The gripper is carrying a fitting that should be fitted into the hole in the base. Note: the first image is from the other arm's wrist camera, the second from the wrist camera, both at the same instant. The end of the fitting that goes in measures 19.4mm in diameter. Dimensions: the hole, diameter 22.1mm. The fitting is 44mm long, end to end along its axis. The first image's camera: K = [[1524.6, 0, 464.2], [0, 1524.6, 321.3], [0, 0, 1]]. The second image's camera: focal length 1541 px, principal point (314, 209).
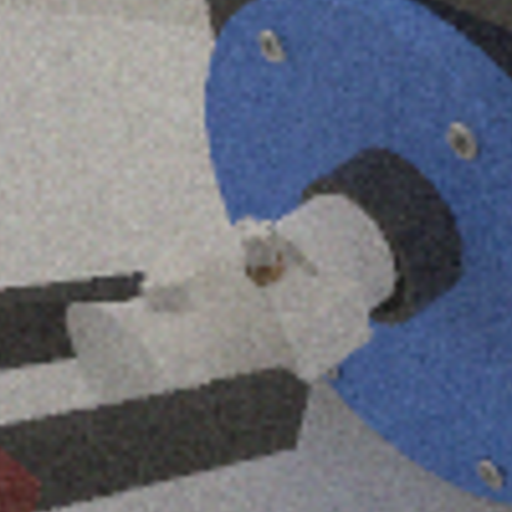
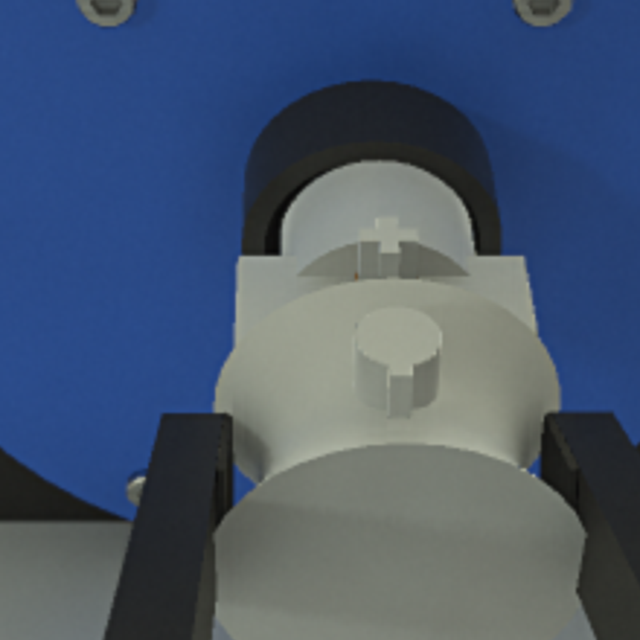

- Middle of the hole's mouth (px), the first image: (356, 253)
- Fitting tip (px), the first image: (355, 245)
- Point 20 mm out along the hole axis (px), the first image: (259, 318)
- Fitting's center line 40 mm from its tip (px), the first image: (151, 380)
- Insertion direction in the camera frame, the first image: [0.69, -0.51, 0.51]
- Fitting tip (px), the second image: (375, 233)
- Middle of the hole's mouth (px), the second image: (372, 247)
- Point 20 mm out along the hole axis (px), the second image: (380, 385)
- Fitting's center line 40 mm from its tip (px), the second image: (395, 542)
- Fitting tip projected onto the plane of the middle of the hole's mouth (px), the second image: (375, 232)
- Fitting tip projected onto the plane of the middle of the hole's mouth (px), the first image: (355, 244)
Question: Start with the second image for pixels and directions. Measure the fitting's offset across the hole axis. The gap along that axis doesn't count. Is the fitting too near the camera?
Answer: Yes
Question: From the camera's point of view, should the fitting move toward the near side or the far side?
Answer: Toward the far side.
